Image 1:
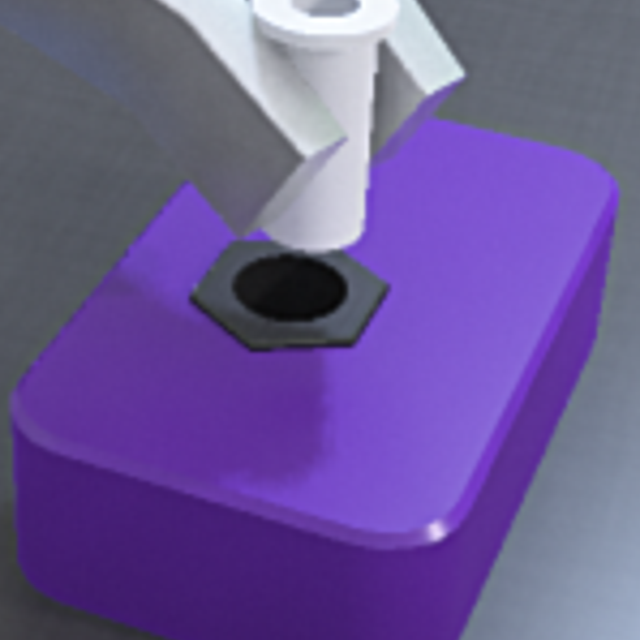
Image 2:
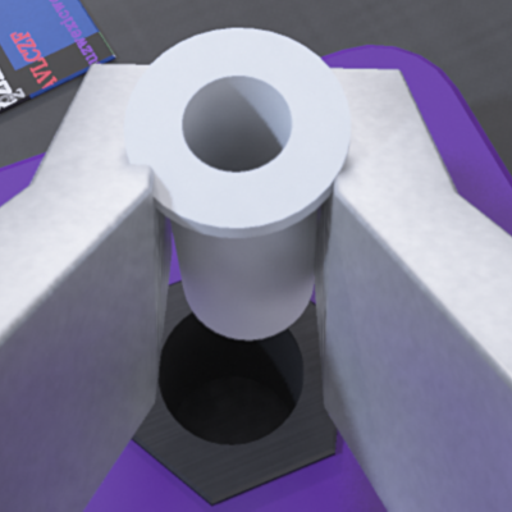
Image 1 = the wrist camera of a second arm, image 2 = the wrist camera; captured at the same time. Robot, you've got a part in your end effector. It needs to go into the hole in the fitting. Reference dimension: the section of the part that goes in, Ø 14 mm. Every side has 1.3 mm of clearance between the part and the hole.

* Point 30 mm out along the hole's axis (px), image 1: (300, 107)
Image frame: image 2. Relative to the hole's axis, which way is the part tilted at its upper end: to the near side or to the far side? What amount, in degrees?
Near side, 2°
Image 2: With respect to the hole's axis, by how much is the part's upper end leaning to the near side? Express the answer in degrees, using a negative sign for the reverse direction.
2
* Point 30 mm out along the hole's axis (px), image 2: (227, 259)
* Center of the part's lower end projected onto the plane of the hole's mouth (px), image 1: (307, 309)
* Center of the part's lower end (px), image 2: (248, 275)
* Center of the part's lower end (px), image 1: (312, 223)
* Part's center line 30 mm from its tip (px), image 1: (323, 25)
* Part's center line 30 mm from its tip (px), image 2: (238, 141)
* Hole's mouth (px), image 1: (290, 287)
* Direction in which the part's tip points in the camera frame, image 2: [0.05, 0.56, 0.83]
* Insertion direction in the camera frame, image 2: [0.02, 0.58, 0.81]
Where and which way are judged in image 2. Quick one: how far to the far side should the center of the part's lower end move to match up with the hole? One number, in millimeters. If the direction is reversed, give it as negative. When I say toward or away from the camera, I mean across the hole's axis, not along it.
-5
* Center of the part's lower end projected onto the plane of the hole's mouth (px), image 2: (248, 326)
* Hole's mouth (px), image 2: (230, 370)
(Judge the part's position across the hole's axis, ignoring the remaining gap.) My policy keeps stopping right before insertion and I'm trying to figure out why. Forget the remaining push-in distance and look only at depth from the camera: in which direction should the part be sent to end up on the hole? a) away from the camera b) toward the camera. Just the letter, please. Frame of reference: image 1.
a
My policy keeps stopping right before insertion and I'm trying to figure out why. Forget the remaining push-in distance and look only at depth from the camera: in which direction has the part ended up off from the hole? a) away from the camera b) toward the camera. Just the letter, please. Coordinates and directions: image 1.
b
